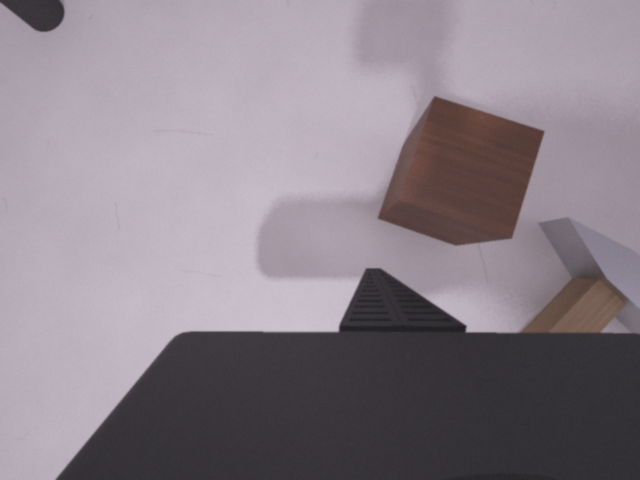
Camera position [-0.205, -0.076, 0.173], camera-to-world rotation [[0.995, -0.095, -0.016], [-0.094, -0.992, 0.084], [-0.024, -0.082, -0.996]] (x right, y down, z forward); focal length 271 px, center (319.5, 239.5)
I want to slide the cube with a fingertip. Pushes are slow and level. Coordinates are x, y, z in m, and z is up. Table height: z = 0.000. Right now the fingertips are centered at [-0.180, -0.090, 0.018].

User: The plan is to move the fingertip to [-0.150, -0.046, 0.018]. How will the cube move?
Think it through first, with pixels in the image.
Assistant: The push goes from [372, 282] to [415, 201].
In the image, it goes mostly up.
The center of mass is at [446, 182]. Projected to the push's height, it's at [440, 186].
The push's line passes left of the center of mass.
Pushing up, left of the center of mass, turns it clockwise.
Answer: It slides, and turns clockwise by about 15° (seen from above).
